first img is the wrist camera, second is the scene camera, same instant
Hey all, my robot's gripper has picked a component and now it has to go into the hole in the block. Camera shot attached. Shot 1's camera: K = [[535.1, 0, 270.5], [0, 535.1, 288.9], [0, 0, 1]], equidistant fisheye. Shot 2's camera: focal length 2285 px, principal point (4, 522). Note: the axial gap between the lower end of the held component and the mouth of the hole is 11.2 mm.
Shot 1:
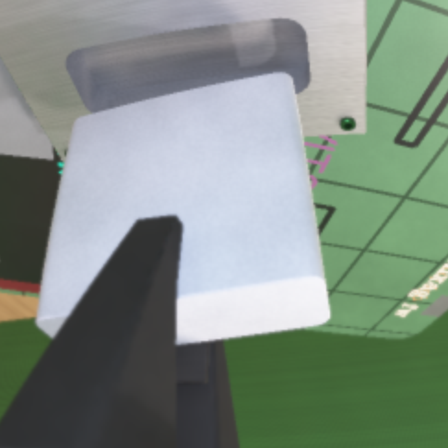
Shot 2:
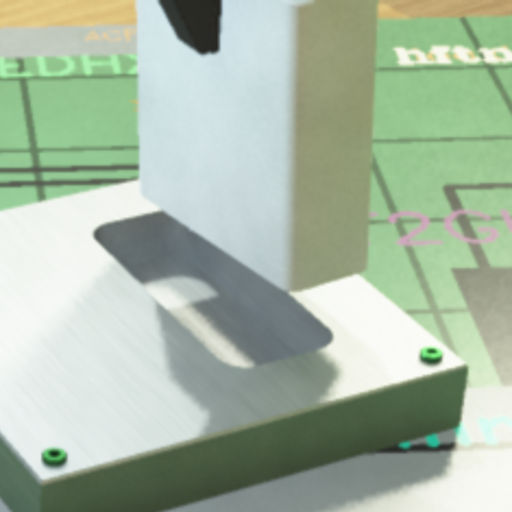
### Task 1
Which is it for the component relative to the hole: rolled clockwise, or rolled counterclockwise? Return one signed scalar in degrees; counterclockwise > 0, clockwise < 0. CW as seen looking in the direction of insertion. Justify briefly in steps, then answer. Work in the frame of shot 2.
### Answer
Across its leading end, its midline runs from (208, 242) to (290, 218)
Matched to the hole, that would run from (206, 241) to (291, 219)
So it's rolled about 3° counterclockwise
Final answer: 3
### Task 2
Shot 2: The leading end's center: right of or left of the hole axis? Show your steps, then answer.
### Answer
Leading end at (249, 230), hole at (208, 283)
Gap along the axis ≈ 11.2 mm
Pushed straight in, it lands at (246, 276)
Its miss has a component of 36.8 px right
Scale that way ≈ 4.73 px/mm
Offset = 36.8 / 4.73 = 7.8 mm
Final answer: right
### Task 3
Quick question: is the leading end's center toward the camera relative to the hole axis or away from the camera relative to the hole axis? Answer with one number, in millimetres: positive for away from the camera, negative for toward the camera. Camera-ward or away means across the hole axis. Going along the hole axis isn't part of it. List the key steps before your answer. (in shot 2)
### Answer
Shot 2: leading end at (249, 230), hole at (208, 283)
Shot 1: leading end at (185, 120), hole at (186, 70)
Let g be the gap along the axis, d the offset away from shot 2's camera, and s the offset to the right in shot 2
s ≈ 7.8 mm
In shot 2 it looks 11.5 mm out along the axis: 0.87 g + 0.5 d = 11.5
In shot 1 it looks 2.1 mm across the axis (right is positive): 0.98 d - 0.19 s = 2.1
Solving: g = 11.1 mm, d = 3.7 mm
Final answer: 3.7
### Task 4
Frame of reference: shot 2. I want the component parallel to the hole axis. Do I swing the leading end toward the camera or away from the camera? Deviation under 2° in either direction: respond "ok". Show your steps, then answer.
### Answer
If it were straight, the component would be seen about 61° from end-on
It's seen about 65° from end-on
Its tail end leans 65 - 61 = 4° away from the camera, so its leading end points toward the camera
Final answer: away
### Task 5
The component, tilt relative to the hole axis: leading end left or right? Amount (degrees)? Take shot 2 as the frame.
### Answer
right, 3°
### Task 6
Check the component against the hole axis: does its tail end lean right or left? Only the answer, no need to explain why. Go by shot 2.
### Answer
left
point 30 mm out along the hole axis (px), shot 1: (173, 149)
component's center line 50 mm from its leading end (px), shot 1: (181, 281)
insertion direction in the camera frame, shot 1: [0.00, -0.88, 0.47]
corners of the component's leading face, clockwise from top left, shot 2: (134, 192), (213, 170), (374, 270), (289, 296)
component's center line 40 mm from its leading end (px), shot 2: (251, 48)
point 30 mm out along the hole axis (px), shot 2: (216, 155)
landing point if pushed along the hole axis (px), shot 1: (189, 93)
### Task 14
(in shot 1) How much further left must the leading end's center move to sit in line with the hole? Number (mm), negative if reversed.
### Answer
2.0
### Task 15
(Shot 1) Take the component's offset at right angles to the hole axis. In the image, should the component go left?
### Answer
Yes
